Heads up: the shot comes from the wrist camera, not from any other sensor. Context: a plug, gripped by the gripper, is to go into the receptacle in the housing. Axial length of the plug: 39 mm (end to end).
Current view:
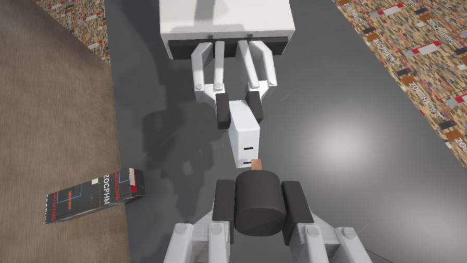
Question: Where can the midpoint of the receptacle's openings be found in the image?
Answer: [248, 155]
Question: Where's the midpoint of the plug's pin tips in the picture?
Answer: [255, 166]
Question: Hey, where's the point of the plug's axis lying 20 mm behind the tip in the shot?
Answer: [257, 191]
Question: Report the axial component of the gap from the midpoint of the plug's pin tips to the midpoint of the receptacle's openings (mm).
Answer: 7.2 mm
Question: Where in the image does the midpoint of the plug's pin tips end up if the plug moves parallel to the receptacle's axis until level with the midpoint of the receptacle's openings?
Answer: [252, 159]
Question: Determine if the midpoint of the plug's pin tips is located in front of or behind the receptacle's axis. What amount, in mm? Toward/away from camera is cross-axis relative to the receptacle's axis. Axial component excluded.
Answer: Behind, 4.4 mm
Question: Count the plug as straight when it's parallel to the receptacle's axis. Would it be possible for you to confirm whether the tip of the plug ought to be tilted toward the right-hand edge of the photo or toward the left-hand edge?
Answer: It ought to be tilted toward the left-hand edge.
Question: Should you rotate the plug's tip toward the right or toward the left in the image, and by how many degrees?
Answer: Toward the left, 12°
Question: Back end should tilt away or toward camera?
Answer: toward
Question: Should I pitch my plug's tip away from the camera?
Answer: Yes.
